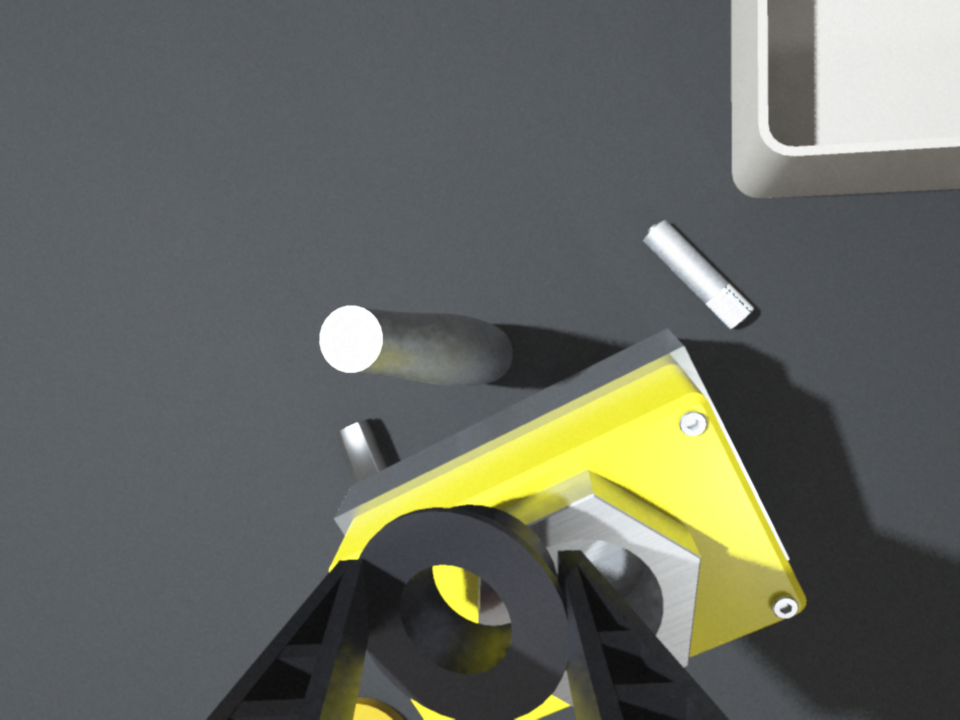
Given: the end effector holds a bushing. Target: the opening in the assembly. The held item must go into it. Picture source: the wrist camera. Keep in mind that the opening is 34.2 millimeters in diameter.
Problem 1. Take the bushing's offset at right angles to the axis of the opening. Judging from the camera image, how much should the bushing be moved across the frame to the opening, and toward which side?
22.1 mm toward the right
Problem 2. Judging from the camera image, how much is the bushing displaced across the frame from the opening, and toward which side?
22.1 mm toward the left
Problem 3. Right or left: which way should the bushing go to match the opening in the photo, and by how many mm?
Right, 22.1 mm
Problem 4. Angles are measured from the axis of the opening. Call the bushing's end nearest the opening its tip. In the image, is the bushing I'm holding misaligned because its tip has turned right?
Yes
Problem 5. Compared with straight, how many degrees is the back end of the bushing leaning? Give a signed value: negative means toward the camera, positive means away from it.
-3°
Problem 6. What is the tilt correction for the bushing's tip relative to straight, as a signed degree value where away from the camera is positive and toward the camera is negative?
-3°
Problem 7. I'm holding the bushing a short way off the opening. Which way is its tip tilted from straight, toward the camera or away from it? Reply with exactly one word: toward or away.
away
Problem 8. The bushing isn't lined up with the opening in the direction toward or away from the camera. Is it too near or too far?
Too near
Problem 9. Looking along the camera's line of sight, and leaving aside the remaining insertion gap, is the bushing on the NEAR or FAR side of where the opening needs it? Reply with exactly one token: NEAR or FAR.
NEAR
